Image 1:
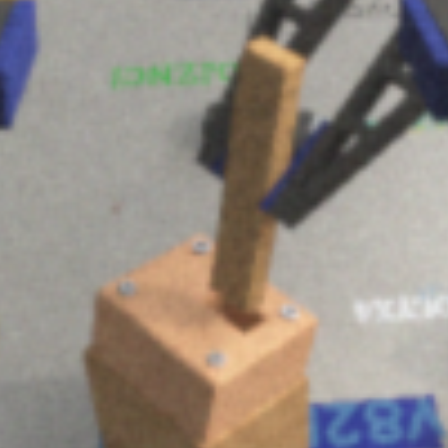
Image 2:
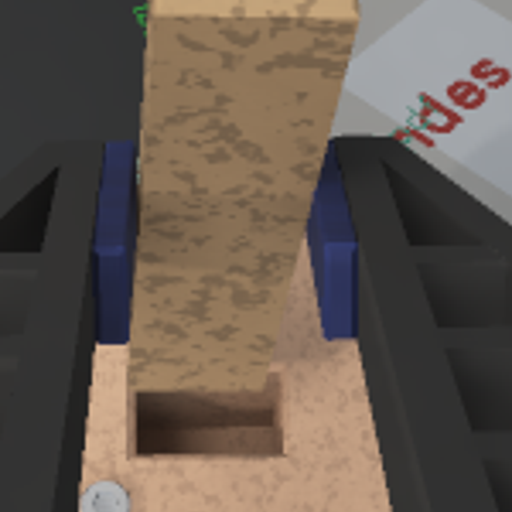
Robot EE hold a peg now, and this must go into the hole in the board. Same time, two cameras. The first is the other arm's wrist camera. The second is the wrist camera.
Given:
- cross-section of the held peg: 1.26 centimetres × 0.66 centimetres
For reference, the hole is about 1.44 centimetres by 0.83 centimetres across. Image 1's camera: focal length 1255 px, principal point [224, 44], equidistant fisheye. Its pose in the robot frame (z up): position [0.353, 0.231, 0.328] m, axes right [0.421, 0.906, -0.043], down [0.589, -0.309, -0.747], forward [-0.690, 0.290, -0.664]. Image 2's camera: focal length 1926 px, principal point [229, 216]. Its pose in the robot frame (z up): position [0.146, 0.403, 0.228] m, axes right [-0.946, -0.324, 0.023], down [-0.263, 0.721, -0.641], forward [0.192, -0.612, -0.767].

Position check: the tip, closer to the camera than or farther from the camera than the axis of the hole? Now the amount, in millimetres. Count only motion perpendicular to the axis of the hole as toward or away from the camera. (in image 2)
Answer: farther, 3 mm
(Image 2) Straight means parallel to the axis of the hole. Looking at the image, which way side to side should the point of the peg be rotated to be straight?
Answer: Right
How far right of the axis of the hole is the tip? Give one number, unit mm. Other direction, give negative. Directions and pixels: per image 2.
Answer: -2
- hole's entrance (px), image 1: [235, 310]
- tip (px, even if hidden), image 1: [235, 297]
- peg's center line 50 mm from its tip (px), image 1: [262, 128]
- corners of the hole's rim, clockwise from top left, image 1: [203, 301], [226, 287], [267, 318], [244, 332]
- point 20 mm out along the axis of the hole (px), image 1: [247, 250]
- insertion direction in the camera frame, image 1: [-0.14, 0.85, 0.51]
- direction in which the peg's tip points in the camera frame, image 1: [-0.11, 0.87, 0.48]
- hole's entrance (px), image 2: [208, 410]
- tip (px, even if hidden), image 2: [194, 360]
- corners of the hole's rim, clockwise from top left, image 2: [134, 371], [280, 369], [283, 450], [134, 452]
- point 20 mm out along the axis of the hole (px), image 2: [212, 335]
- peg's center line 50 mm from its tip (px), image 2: [233, 115]
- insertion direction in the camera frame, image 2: [-0.03, 0.42, 0.91]
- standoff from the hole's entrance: 7 mm
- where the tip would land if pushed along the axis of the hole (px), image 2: [194, 384]
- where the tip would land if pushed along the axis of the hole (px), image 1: [231, 317]
